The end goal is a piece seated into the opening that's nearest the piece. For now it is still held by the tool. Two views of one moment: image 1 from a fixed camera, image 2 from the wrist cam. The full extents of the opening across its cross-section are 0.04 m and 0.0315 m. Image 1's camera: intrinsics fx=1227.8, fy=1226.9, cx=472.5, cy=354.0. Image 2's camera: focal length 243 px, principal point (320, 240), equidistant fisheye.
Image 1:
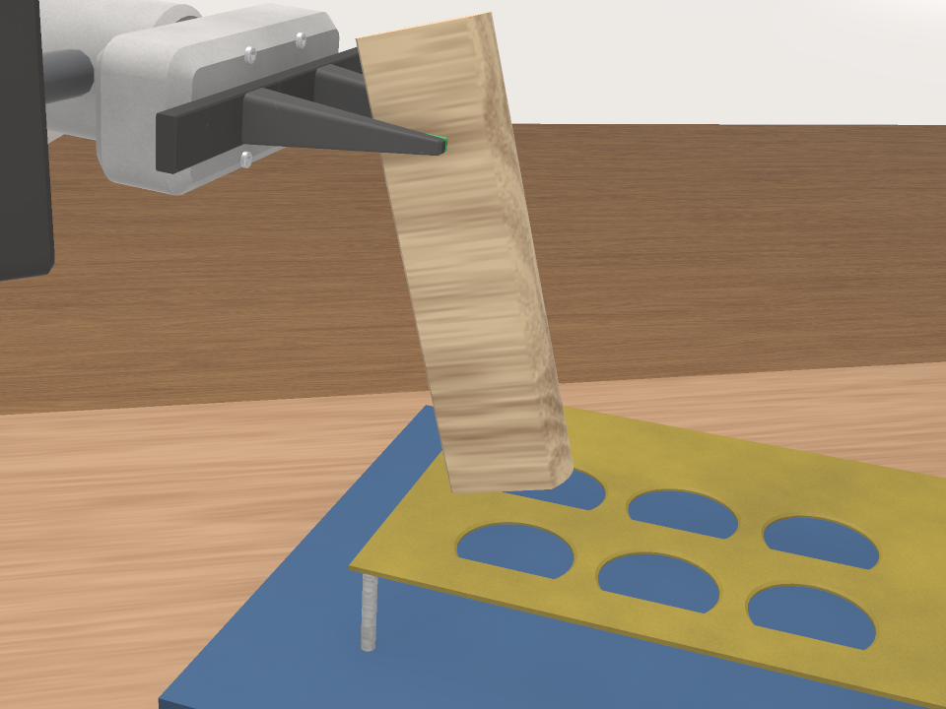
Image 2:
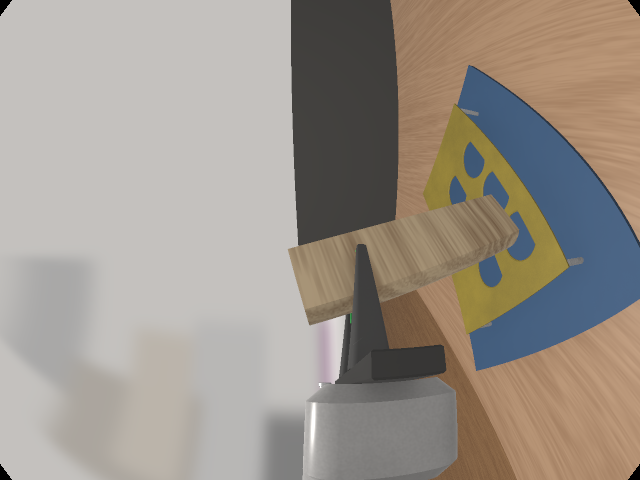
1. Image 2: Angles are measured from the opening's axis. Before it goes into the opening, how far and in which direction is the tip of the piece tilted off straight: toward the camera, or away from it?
8° away from the camera
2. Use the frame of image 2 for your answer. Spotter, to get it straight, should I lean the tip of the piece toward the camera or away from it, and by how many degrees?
Toward the camera, 8°
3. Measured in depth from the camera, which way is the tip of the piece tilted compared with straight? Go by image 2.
Away from the camera
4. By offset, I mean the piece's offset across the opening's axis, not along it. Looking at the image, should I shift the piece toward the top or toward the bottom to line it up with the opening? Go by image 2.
Shift it toward the bottom of the image.
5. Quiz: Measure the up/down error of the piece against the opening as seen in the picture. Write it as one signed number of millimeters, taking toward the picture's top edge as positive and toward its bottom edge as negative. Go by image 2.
+11 mm
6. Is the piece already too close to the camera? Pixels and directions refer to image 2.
Yes
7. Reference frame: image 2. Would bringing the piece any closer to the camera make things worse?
Yes
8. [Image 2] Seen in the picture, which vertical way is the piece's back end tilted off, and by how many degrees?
Down, 13°
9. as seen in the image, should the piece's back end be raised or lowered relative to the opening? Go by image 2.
it should be raised.
